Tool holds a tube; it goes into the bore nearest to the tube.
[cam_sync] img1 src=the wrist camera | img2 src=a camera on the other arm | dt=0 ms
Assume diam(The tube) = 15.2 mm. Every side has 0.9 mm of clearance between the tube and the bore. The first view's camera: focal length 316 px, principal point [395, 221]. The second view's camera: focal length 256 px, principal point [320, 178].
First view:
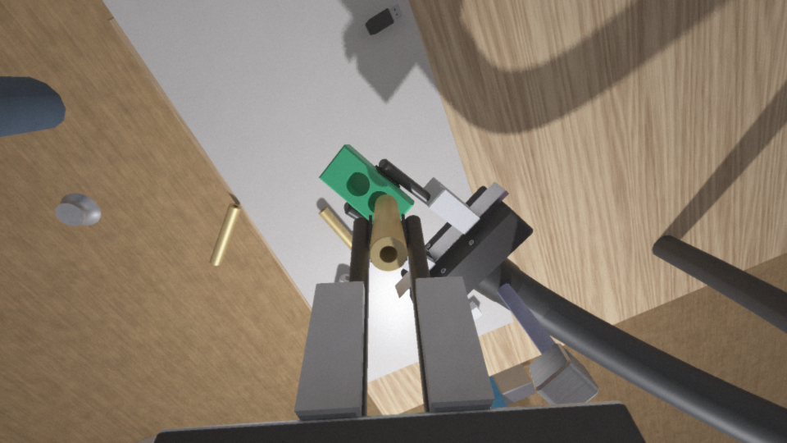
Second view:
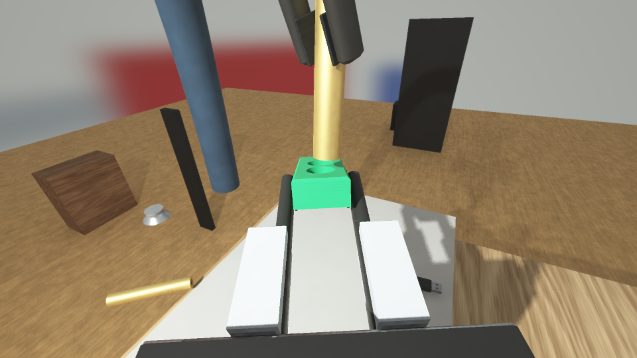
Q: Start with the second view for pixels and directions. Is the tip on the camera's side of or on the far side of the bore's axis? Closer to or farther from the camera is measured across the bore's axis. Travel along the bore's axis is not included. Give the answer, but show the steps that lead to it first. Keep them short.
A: The second view: tip at [326, 156], bore at [320, 169]
The first view: tip at [386, 205], bore at [379, 202]
Let g be the gap along the axis, d the offset away from the second view's camera, and s the offset to the right in the second view
s ≈ 3.8 mm
In the second view it looks 7.1 mm out along the axis: 0.97 g + 0.23 d = 7.1
In the first view it looks 4.7 mm across the axis (right is positive): -1.0 d + 0.07 s = 4.7
Solving: g = 8.4 mm, d = -4.4 mm
So: Camera's side

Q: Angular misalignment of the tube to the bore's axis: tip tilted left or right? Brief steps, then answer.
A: Tip at [326, 156]
30 mm back along its center line: [328, 100]
If it were straight, that would be at [324, 100]
The difference has a component of 4.3 px right
At about 1.94 px/mm, that's 4.3 / 1.94 = 2.2 mm
Its rear end leans asin(2.2 / 30) = 4° that way, so its tip points left
So: Left

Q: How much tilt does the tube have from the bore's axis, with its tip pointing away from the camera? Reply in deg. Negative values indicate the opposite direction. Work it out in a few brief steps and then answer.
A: If it were straight, the tube would be seen about 79° from end-on
It's seen about 73° from end-on
Its rear end leans 79 - 73 = 6° towards the camera, so its tip points away from the camera
So: 6
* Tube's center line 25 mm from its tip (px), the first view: [386, 214]
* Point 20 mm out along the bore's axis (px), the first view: [375, 208]
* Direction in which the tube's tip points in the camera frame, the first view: [-0.04, -0.26, 0.97]
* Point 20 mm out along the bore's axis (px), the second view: [318, 135]
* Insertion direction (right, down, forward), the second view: [0.05, 0.96, 0.27]
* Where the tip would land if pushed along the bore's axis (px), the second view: [327, 171]
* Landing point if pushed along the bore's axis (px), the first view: [387, 203]
